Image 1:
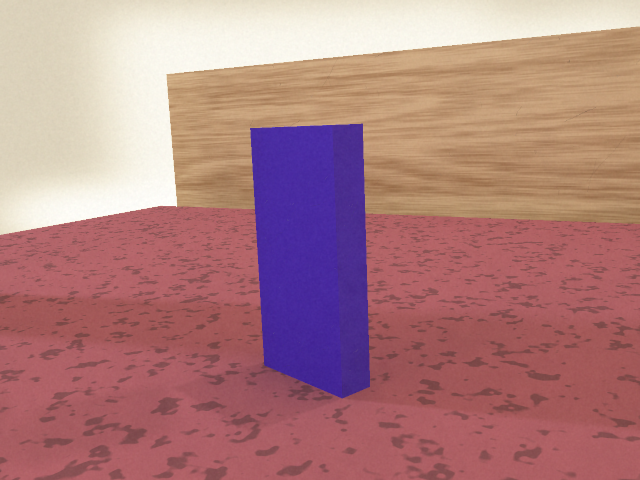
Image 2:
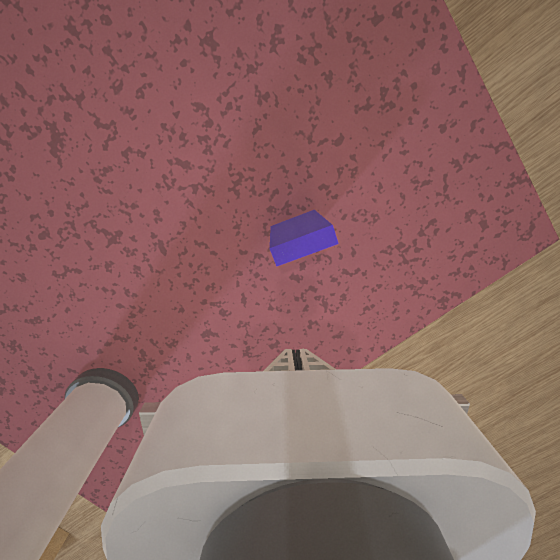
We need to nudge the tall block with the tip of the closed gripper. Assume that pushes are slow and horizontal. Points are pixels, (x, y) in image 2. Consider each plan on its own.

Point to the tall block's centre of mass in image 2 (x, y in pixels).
(298, 233)

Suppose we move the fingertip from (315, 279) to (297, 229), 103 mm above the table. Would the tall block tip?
Yes.

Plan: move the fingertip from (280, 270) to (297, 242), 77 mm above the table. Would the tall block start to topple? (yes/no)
yes
